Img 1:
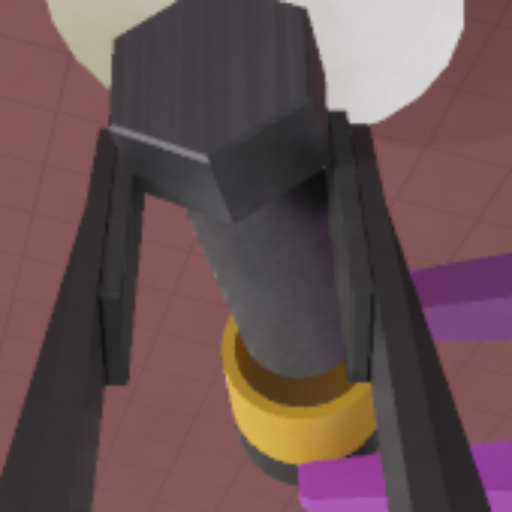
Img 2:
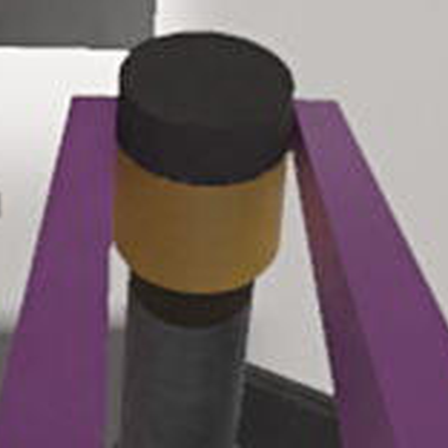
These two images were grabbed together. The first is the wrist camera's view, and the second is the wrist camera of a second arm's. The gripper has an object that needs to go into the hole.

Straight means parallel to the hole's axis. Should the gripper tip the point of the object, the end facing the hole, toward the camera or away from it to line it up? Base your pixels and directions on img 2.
Away from it
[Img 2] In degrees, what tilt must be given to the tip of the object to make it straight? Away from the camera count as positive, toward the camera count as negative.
+8°
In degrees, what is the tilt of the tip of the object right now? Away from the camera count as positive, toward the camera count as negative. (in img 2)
-8°
